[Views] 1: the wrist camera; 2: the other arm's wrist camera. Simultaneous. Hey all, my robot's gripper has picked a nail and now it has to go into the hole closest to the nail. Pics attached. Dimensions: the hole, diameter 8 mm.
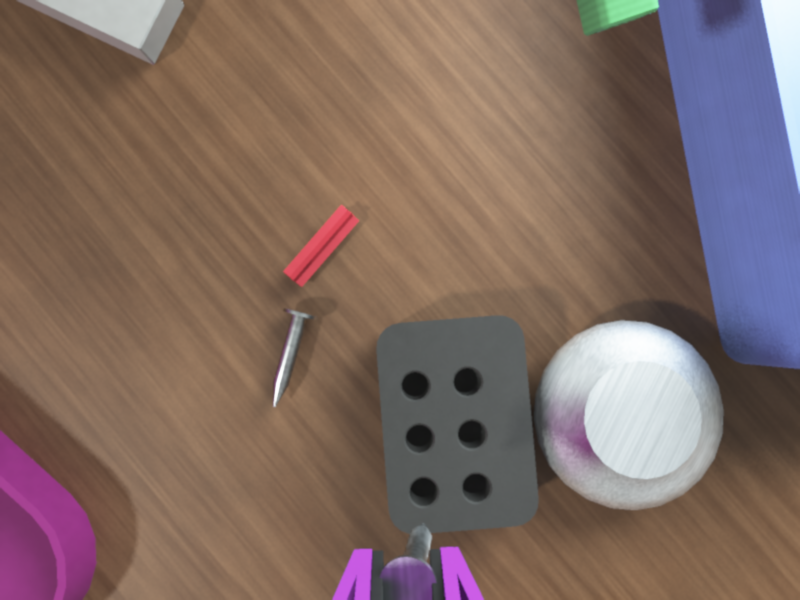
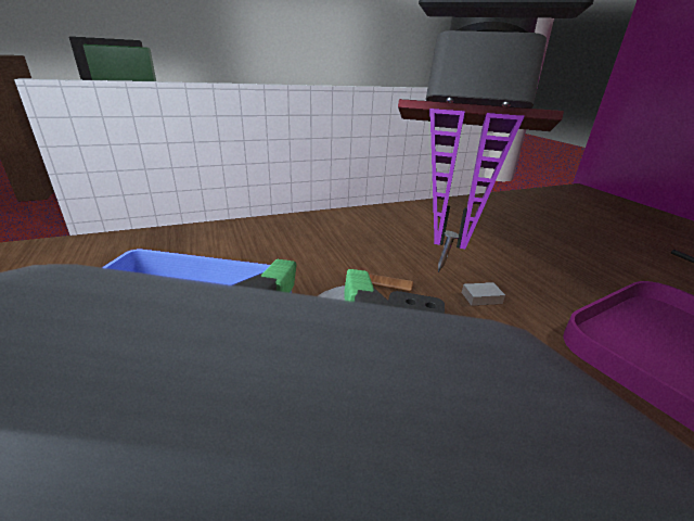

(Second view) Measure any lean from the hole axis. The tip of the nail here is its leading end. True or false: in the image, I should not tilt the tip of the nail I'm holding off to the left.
True
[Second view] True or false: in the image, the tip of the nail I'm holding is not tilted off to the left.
False
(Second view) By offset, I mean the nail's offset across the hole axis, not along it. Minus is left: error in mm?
1.0 mm
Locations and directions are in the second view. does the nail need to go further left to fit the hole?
yes
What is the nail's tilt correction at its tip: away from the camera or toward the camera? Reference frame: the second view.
The tip needs 4° away from the camera.
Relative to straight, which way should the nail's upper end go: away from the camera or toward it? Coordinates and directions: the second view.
Its upper end should go toward the camera.
